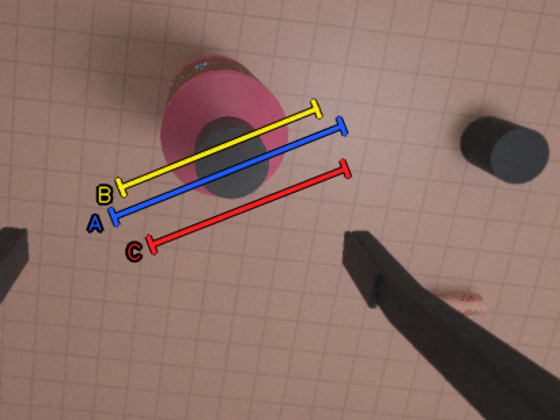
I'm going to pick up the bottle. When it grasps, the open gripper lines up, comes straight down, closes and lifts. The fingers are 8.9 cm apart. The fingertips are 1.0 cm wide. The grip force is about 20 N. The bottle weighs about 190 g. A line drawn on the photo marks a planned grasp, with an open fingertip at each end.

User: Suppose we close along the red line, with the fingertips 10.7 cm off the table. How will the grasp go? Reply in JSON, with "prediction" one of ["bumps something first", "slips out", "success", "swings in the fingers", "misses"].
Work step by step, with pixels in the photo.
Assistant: Open fingertips: (151, 244) and (345, 168)
Way in: clear.
Between the pads: nothing. They close 0.8 cm to the side of it.
Answer: {"prediction": "misses"}
